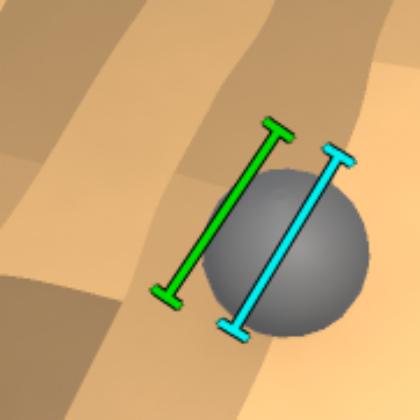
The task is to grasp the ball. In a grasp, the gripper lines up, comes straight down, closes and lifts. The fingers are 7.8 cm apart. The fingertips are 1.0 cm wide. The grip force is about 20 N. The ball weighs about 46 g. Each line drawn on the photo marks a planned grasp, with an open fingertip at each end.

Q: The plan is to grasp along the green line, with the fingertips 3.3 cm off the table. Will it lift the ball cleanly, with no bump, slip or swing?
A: No.
